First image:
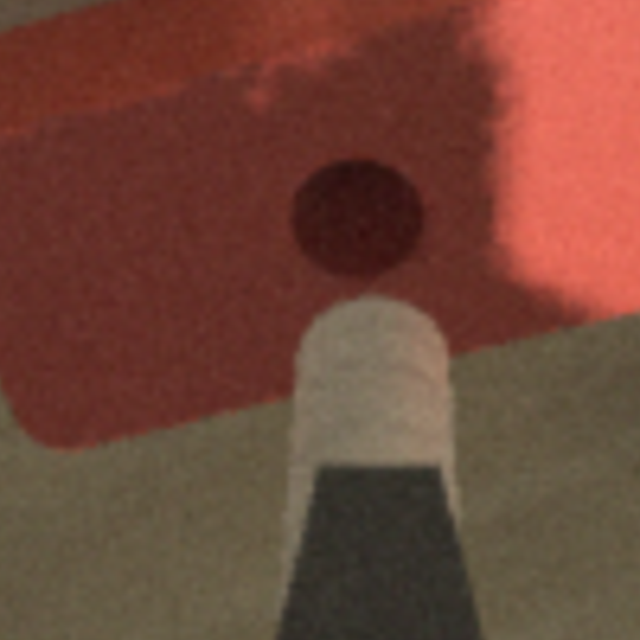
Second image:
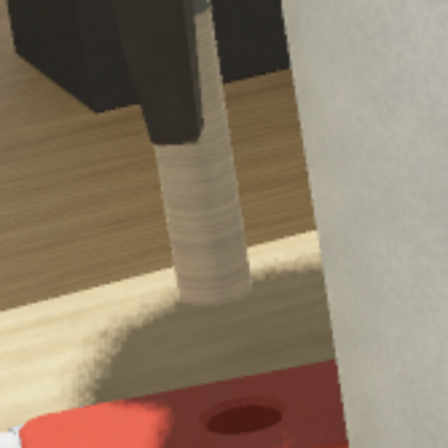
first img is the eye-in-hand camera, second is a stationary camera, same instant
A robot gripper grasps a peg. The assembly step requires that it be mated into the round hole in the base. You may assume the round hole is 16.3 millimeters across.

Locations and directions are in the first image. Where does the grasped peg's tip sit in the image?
(372, 363)

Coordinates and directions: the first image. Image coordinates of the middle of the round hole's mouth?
(357, 225)

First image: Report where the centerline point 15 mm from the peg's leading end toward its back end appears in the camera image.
(372, 445)

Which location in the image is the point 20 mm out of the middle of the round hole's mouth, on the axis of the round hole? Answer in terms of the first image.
(355, 314)

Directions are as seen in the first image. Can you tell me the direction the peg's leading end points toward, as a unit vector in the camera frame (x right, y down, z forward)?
[0.00, -0.39, 0.92]

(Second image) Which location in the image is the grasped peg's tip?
(215, 289)

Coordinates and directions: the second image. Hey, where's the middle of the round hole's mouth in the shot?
(243, 415)

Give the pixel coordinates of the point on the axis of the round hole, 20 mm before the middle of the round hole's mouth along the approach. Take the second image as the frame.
(231, 330)

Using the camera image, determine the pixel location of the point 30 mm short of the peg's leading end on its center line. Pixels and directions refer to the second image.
(194, 158)

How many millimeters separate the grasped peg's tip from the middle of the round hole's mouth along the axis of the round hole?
29.7 mm

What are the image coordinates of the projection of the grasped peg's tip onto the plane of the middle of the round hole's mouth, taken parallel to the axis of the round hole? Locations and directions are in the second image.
(234, 415)

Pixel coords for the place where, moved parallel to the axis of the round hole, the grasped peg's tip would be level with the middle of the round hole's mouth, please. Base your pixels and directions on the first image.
(374, 225)
